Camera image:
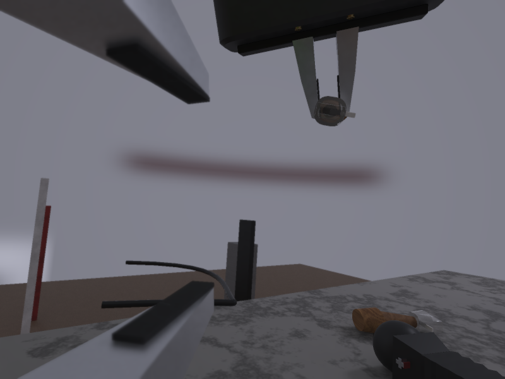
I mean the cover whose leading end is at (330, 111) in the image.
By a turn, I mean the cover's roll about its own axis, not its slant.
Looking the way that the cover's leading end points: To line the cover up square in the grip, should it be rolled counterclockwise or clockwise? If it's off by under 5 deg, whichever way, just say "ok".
clockwise
